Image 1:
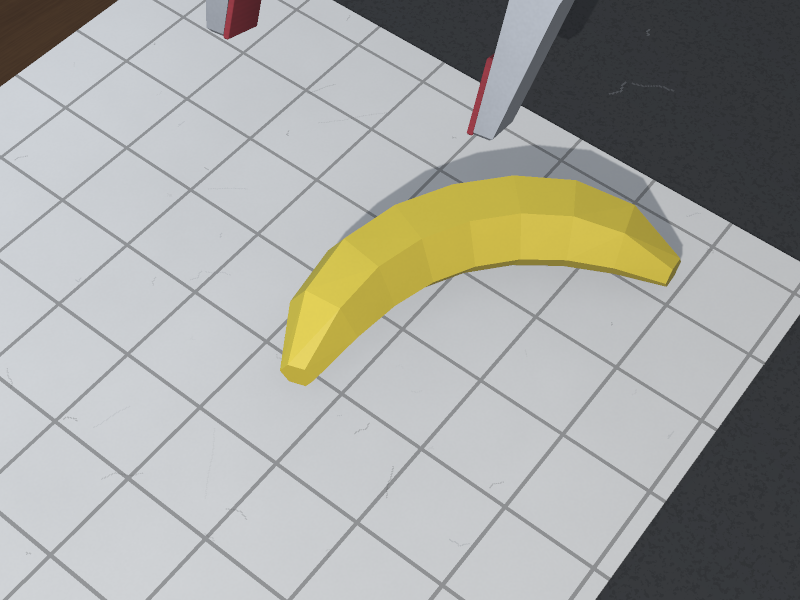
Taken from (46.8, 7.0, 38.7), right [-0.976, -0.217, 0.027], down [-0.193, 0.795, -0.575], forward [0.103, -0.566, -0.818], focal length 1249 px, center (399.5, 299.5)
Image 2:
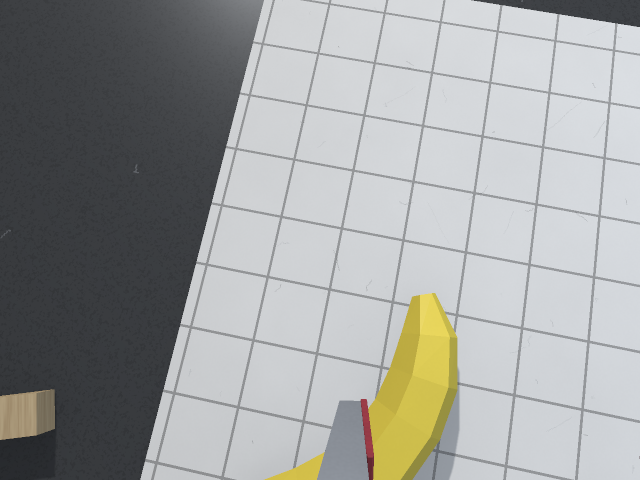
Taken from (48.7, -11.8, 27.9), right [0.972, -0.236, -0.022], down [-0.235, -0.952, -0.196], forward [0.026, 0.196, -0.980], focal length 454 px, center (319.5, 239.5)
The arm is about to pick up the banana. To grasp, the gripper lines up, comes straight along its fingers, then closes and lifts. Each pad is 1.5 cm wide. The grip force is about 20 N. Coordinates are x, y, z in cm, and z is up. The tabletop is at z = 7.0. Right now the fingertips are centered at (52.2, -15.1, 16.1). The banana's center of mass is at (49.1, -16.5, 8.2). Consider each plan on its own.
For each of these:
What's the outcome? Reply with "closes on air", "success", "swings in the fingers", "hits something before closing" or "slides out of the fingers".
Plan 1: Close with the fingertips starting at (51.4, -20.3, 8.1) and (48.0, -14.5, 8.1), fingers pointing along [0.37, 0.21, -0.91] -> success
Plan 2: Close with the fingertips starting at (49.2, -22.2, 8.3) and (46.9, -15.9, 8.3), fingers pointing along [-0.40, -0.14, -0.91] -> success
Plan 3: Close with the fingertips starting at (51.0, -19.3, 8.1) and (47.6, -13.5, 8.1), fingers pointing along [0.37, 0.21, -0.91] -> success
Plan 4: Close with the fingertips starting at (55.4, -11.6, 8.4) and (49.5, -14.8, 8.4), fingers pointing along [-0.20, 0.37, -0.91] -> hits something before closing
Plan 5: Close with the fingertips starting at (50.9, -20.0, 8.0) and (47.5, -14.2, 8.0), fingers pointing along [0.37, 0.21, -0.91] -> success
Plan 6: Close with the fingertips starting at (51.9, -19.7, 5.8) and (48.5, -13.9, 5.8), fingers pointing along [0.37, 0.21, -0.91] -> hits something before closing
